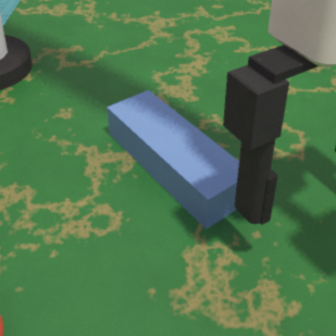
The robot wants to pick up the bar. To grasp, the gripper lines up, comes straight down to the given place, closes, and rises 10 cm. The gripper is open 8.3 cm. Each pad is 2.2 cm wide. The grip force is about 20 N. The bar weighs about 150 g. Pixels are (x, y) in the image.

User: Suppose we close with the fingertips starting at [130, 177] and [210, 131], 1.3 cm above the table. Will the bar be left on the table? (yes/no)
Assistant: no
